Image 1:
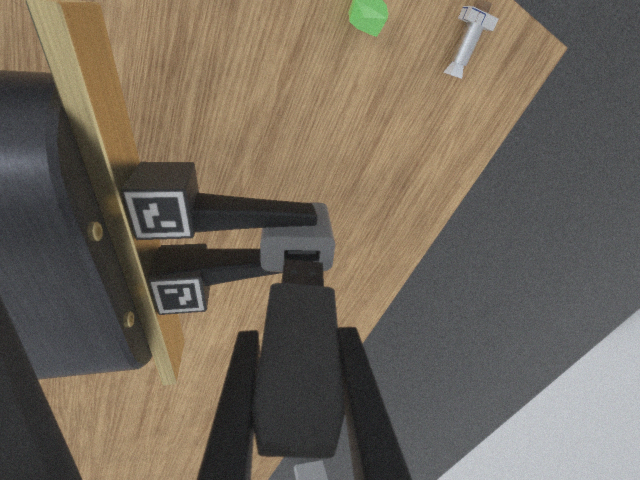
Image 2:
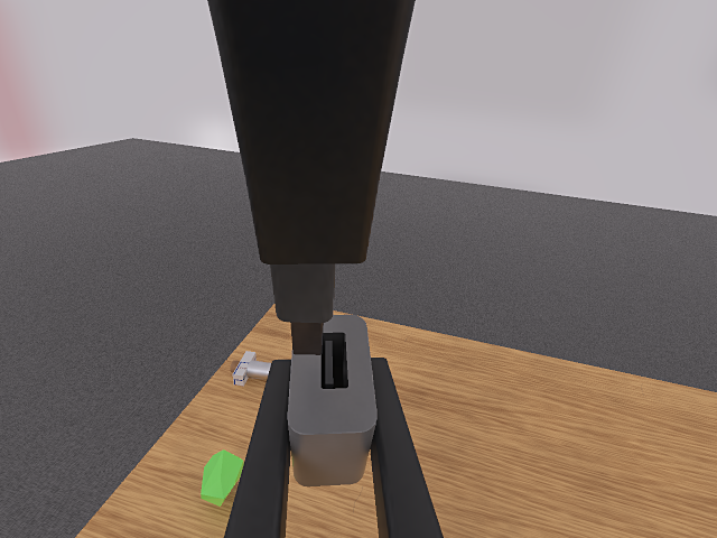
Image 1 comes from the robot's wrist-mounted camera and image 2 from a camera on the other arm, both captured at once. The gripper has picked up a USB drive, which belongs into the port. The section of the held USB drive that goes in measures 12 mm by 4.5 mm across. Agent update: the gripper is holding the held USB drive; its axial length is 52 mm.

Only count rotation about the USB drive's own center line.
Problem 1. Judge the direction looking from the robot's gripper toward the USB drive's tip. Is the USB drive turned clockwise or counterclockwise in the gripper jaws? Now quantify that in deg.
Clockwise, 4°

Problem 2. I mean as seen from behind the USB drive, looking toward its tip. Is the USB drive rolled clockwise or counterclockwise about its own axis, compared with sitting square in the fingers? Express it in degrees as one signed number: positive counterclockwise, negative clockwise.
-4

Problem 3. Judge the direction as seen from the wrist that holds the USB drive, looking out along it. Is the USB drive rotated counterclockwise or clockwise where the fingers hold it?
Clockwise

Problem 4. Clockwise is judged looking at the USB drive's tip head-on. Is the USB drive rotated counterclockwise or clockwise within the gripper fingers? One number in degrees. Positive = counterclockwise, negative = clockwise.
4

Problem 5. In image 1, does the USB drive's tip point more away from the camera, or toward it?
Away
